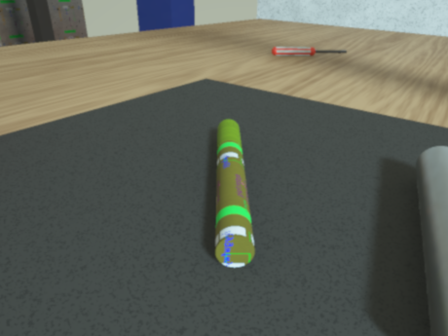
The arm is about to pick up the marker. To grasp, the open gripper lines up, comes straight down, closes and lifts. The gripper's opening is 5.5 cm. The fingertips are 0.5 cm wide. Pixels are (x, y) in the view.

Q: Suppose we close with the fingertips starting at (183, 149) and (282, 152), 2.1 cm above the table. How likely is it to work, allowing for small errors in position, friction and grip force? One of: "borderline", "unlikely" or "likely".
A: unlikely
